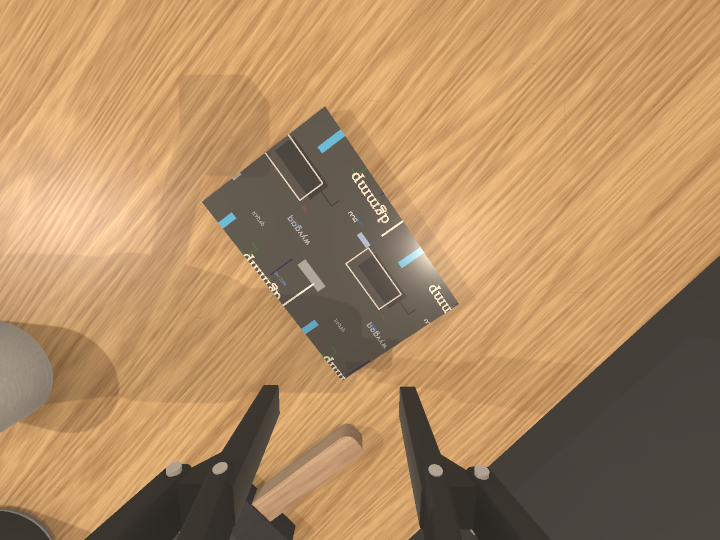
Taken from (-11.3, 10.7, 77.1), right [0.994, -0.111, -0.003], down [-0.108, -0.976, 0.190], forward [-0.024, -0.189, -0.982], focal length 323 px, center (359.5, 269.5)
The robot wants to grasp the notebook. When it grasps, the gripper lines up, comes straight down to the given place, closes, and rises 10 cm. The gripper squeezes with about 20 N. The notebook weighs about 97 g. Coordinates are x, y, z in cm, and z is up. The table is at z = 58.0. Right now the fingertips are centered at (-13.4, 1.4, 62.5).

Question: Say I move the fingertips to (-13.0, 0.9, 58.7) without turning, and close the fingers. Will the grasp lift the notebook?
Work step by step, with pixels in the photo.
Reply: Open fingertips: (303, 371) and (400, 372)
Their height above the table: 0.7 cm
Way in: clear.
The fingers overlap it by 0.4 cm from their tips.
They meet a corner or a slope.
That's too steep for friction to hold.
Answer: No

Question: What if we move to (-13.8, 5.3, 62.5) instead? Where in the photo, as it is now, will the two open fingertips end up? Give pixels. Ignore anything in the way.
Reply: (258, 328) and (384, 329)
